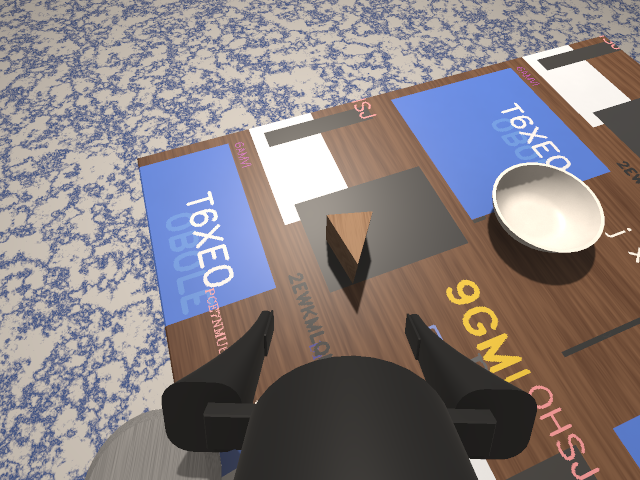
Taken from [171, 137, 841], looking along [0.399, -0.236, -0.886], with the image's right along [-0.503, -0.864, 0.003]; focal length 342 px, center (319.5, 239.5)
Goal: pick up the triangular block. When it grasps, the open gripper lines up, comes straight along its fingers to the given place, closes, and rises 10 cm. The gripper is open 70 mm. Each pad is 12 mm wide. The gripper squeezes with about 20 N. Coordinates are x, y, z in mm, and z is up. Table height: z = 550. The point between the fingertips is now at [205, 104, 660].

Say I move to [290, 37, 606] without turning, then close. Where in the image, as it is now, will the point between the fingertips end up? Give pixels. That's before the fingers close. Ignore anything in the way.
[351, 206]

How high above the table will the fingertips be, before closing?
56 mm

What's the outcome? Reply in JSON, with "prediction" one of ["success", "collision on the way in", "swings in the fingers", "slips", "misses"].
{"prediction": "misses"}

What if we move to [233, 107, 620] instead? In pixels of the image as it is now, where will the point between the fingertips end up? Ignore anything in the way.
[311, 302]

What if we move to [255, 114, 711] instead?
[270, 208]
